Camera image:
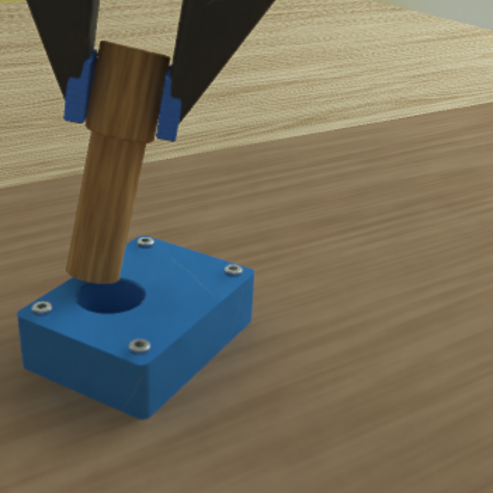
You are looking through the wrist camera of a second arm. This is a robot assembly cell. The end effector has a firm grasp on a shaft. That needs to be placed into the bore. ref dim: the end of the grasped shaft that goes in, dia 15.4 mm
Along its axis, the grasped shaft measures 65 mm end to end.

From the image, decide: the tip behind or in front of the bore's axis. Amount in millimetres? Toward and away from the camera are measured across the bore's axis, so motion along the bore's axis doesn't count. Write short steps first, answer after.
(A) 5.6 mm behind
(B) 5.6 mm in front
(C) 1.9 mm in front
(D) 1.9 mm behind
Tip at [92, 274], bore at [110, 294]
Gap along the axis ≈ 4.0 mm
Pushed straight in, it lands at [93, 286]
Its miss has a component of 9.9 px away from the viewer
Scale that way ≈ 1.77 px/mm
Offset = 9.9 / 1.77 = 5.6 mm
Answer: A
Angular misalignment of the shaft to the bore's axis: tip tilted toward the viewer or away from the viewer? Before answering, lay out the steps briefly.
If it were straight, the shaft would be seen about 60° from end-on
It's seen about 72° from end-on
Its back end leans 72 - 60 = 12° away from the viewer, so its tip points toward the viewer
Answer: Toward
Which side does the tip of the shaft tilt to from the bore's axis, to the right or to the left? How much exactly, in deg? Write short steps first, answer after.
Tip at [92, 274]
50 mm back along its center line: [125, 102]
If it were straight, that would be at [83, 105]
The difference has a component of 42.8 px to the right
At about 3.82 px/mm, that's 42.8 / 3.82 = 11.2 mm
Its back end leans asin(11.2 / 50) = 13° that way, so its tip points to the left
Answer: Left, 13°
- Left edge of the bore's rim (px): [76, 296]
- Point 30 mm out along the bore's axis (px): [106, 199]
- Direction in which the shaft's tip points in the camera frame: [-0.23, 0.94, 0.25]
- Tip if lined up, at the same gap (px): [110, 282]
